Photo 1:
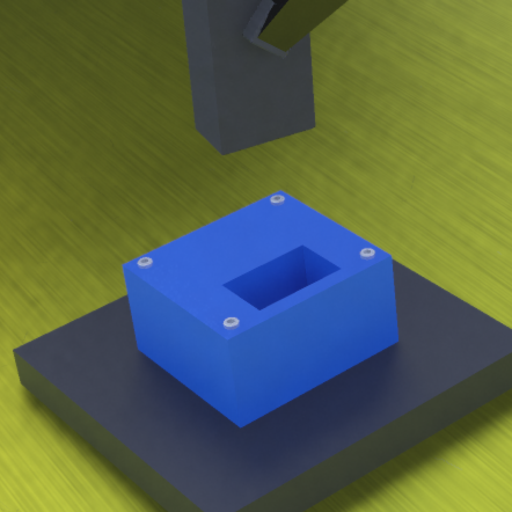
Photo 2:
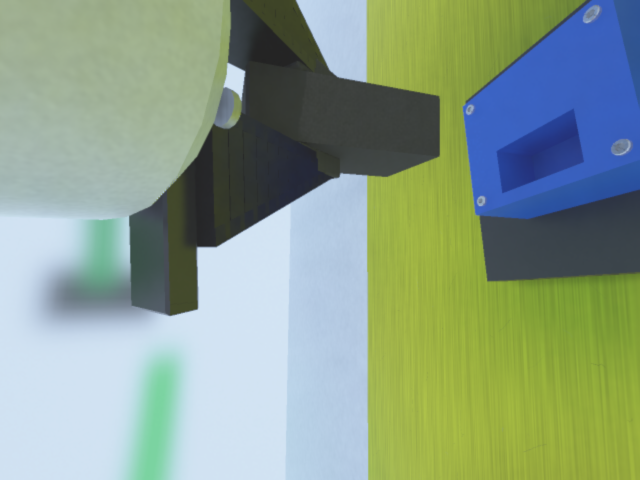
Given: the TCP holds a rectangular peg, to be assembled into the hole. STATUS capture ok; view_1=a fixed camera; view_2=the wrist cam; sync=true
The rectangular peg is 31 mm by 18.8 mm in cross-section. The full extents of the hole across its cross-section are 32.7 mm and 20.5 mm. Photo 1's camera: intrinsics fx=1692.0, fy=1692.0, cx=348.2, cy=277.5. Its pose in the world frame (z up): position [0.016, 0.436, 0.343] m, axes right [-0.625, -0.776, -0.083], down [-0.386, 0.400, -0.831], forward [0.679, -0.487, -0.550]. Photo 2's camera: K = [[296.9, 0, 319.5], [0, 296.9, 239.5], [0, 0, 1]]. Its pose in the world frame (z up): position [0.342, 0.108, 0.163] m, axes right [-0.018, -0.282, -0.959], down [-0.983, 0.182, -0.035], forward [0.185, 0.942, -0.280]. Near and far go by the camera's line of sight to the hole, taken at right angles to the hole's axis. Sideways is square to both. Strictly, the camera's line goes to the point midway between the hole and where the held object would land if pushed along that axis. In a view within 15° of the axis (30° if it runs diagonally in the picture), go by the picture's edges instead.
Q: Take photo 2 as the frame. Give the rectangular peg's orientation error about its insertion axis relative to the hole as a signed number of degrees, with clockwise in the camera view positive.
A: 10.3°
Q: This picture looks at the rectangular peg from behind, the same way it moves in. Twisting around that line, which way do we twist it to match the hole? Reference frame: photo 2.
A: Counterclockwise.
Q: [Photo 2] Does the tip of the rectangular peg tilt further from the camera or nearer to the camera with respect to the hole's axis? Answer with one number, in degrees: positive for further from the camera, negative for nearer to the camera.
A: 2.2
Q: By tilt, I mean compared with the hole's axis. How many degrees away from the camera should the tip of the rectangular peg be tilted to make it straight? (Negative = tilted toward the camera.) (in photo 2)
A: -2.2°
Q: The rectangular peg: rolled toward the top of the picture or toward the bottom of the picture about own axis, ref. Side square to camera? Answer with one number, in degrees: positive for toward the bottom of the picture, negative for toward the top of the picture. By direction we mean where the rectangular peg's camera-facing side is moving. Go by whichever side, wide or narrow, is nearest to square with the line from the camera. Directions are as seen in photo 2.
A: -21.3
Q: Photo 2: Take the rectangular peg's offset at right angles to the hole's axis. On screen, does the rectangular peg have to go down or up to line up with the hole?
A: Up
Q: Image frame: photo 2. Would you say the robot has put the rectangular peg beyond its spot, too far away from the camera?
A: Yes
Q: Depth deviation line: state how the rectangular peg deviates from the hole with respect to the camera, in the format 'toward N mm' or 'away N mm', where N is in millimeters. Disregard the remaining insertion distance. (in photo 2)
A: away 2.3 mm
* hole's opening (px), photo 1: [281, 276]
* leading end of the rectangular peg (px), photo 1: [255, 130]
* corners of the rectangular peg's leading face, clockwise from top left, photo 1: [199, 131], [286, 105], [311, 128], [223, 155]
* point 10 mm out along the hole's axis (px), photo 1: [278, 250]
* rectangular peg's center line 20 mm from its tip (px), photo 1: [250, 70]
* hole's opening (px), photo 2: [533, 155]
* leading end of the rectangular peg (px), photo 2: [411, 142]
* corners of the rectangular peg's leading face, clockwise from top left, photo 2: [390, 132], [439, 100], [439, 154], [390, 174]
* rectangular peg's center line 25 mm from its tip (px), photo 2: [347, 134]
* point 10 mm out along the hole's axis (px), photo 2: [514, 152]
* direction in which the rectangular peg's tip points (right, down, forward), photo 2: [0.95, 0.00, 0.31]
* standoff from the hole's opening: 54.4 mm
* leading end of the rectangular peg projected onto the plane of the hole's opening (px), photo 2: [527, 159]
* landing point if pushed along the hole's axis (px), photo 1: [275, 280]
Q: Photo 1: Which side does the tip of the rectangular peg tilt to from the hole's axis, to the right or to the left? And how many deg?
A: left, 2.2°
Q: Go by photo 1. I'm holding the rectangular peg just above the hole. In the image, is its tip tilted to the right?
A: No
